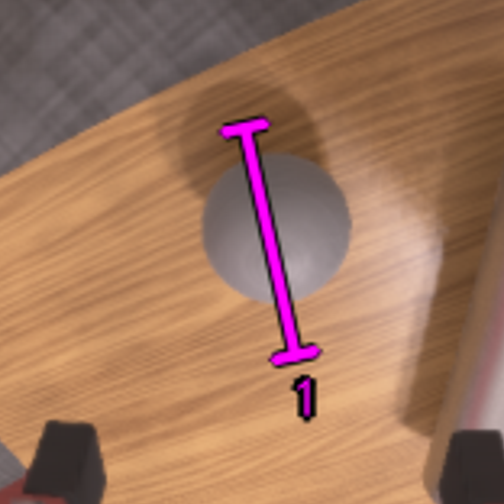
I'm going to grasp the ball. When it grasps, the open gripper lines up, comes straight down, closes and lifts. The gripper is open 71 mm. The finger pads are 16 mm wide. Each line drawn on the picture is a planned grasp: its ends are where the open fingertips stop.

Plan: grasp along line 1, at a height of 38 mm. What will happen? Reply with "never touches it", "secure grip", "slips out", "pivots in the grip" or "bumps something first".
slips out
